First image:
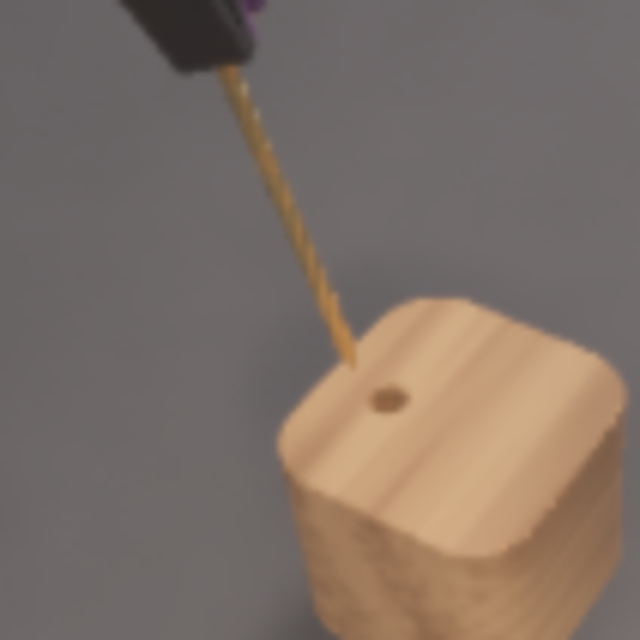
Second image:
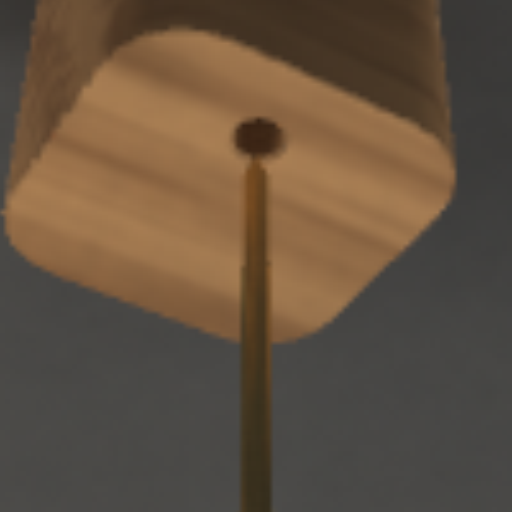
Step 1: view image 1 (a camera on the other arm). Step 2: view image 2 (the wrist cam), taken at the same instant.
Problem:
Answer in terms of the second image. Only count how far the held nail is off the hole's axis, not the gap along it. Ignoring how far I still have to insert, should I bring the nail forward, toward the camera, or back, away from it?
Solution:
I should bring it back.
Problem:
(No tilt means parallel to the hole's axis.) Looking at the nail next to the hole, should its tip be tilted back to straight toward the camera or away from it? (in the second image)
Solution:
Its tip should be tilted back toward the camera.
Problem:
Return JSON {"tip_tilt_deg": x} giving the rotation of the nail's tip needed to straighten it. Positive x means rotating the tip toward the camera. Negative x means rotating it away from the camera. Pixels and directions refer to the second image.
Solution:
{"tip_tilt_deg": 10.4}
